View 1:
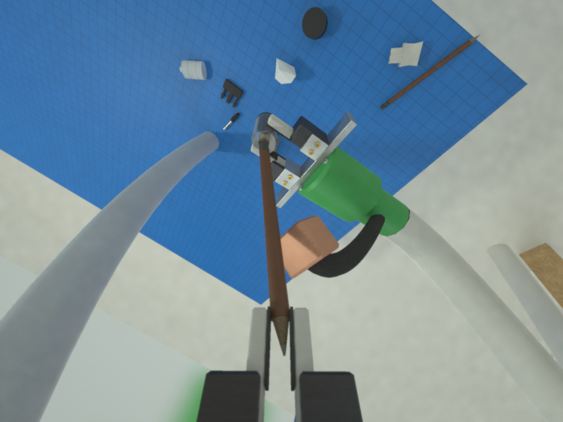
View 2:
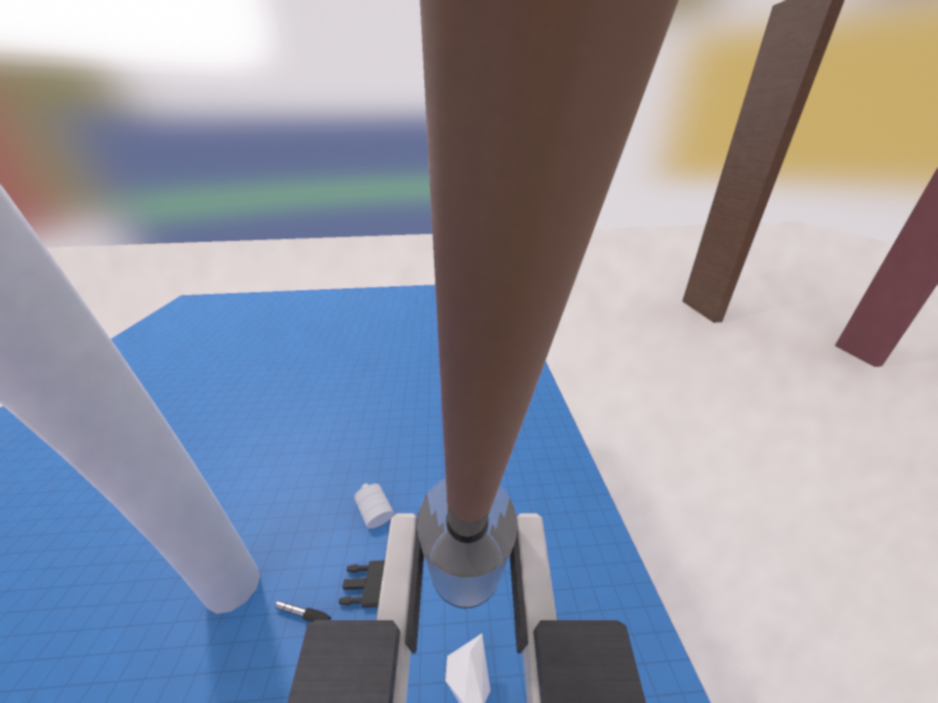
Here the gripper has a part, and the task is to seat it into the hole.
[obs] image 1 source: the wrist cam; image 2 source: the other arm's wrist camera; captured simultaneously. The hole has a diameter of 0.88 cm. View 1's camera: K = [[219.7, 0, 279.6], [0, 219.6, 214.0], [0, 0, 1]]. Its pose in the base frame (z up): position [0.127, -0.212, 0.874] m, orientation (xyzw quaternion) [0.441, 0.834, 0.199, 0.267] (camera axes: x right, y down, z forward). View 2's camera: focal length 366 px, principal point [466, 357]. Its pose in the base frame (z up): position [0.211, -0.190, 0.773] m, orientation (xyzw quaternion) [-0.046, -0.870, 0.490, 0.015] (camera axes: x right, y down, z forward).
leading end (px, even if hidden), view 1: [263, 144]
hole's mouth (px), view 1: [263, 143]
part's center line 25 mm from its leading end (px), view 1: [265, 162]
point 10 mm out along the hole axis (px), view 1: [263, 149]
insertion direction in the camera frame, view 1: [0.01, -0.70, 0.71]
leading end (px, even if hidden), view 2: [467, 515]
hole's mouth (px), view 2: [467, 519]
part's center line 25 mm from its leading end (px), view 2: [472, 478]
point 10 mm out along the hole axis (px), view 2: [468, 502]
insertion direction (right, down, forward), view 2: [-0.01, 0.66, 0.75]
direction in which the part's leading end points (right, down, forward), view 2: [-0.03, 0.57, 0.82]
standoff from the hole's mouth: 2.1 mm
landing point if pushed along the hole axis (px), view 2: [467, 519]
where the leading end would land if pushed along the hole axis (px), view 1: [263, 143]
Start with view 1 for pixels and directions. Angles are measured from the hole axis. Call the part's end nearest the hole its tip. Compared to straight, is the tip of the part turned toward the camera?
Yes
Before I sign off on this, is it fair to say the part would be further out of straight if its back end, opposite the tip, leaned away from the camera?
Yes
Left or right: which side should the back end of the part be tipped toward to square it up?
Left
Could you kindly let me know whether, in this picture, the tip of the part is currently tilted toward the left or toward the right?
The tip is tilted toward the left.
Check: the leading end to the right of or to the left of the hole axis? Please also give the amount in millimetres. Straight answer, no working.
left, 0.1 mm
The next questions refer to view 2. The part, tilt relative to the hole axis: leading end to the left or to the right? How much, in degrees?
left, 1 degree
